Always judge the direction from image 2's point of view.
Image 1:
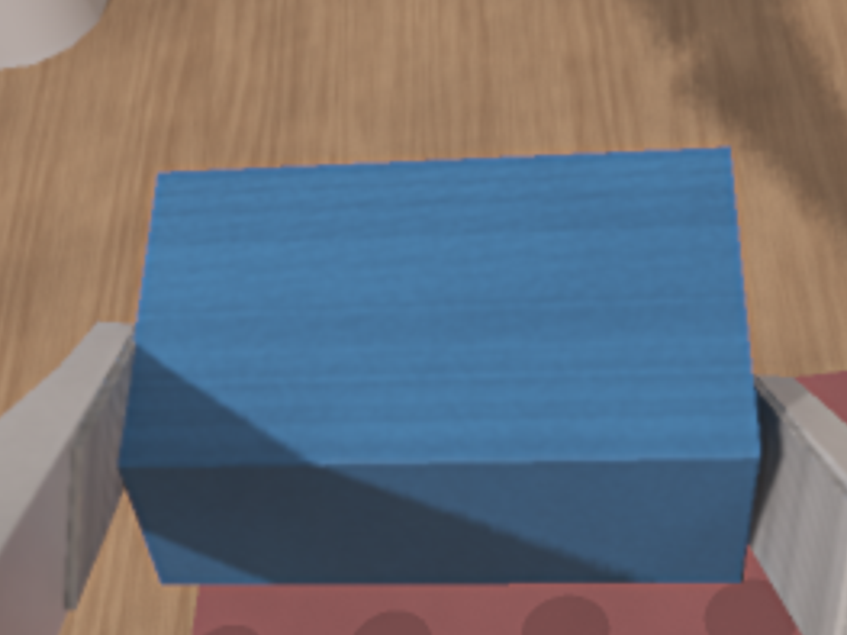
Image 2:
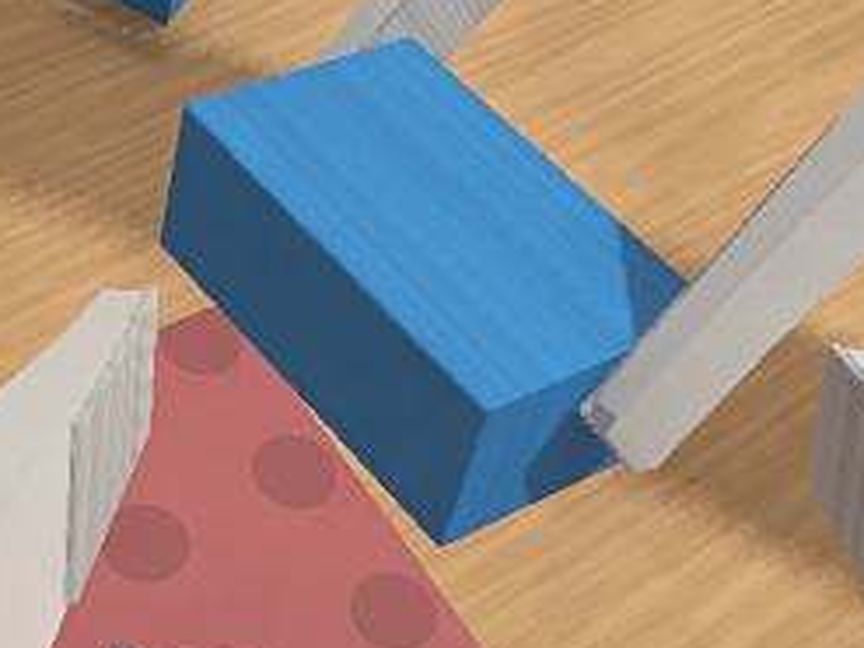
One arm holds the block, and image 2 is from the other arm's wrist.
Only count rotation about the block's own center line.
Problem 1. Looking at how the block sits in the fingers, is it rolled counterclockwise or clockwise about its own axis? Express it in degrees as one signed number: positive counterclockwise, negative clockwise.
-9
